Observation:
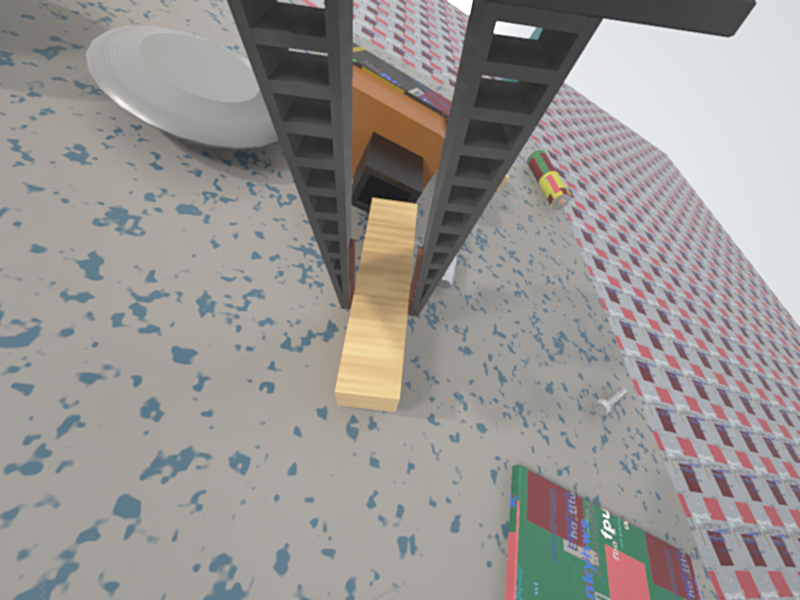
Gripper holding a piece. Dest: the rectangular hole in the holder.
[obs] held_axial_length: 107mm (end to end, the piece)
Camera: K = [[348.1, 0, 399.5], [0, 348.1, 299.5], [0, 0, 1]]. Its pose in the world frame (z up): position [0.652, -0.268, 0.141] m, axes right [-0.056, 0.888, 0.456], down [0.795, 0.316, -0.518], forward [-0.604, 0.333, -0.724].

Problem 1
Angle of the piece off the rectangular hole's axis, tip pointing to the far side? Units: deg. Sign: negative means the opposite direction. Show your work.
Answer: If it were straight, the piece would be seen about 39° from end-on
It's seen about 44° from end-on
Its rear end leans 44 - 39 = 5° to the far side, so its tip points to the near side
Answer: -5
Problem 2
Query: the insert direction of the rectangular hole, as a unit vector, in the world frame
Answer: [-1.00, 0.00, 0.00]
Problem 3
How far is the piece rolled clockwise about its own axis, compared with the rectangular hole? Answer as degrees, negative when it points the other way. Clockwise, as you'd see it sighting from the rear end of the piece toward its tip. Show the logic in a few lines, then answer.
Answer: Across its tip, its midline runs from (372, 210) to (415, 216)
Matched to the rectangular hole, that would run from (373, 204) to (412, 222)
So it's rolled about 21° counterclockwise
Answer: -21
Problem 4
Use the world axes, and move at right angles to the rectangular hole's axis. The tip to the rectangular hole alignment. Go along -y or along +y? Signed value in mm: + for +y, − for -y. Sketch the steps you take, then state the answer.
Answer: Move right ≈ -6.3 mm, along [0.00, 0.94, 0.35]
Move to the far side ≈ -2.3 mm, along [0.00, 0.35, -0.94]
y: -6.3 × 0.94 + -2.3 × 0.35 = -6.7 mm
Answer: -6.7
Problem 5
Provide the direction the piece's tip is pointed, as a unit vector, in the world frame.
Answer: [-1.00, 0.00, 0.09]
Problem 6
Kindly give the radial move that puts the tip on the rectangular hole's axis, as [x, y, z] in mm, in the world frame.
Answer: [0.0, -6.7, -0.1]
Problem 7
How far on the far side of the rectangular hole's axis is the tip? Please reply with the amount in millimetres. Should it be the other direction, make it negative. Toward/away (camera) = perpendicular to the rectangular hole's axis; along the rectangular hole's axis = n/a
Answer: 2.3
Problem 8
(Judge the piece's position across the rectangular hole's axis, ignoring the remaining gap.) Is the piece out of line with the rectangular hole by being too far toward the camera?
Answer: No
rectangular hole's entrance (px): (384, 198)
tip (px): (393, 213)
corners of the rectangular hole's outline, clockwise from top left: (370, 175), (412, 195), (396, 218), (357, 201)
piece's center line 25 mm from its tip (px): (388, 247)
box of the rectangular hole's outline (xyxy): [357, 175, 412, 218]
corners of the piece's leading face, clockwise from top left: (372, 198), (417, 204), (413, 228), (371, 222)
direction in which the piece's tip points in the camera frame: [0.09, -0.84, 0.54]
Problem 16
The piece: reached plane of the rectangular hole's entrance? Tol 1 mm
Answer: no
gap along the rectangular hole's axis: 9.5 mm
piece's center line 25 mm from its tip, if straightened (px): (390, 244)
